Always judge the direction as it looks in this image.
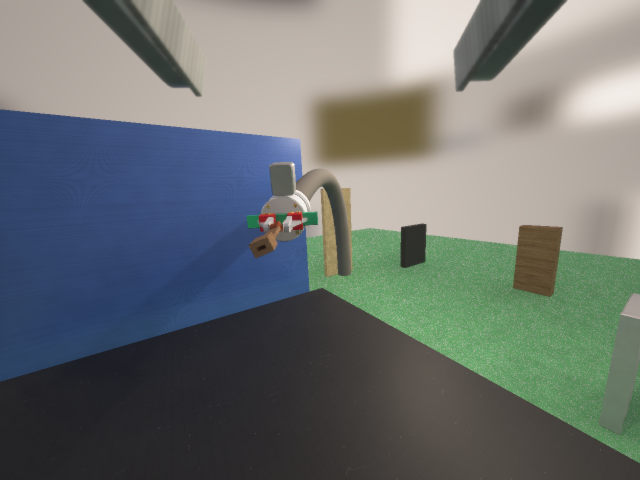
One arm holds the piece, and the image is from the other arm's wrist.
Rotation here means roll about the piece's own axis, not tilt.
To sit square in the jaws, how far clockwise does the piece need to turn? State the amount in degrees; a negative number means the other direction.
+20
